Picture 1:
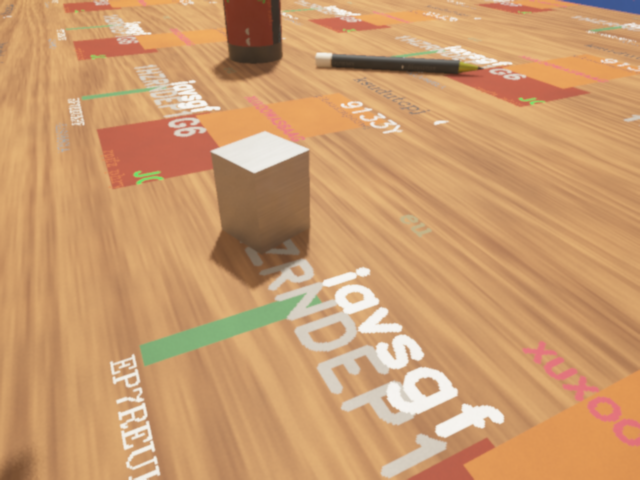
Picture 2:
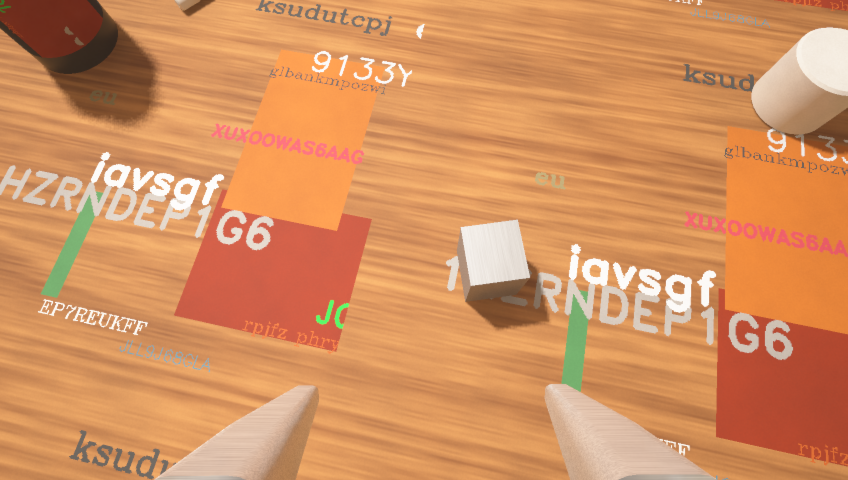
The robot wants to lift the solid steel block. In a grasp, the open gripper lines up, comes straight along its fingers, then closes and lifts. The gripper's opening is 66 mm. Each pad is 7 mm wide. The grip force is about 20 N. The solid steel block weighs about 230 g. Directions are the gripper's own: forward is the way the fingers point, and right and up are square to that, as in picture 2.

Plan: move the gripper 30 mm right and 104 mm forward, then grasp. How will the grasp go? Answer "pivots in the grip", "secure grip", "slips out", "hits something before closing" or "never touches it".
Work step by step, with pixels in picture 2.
Open fingertips: (424, 271) and (556, 270)
Their height above the table: 16 mm
Way in: clear.
The fingers overlap it by 25 mm from their tips.
Width at the pads: 28 mm
Once gripped, the pads press on it head-on.
Weight: about 230 g
Center of mass: (490, 263)
The pads can hold that.
Answer: secure grip
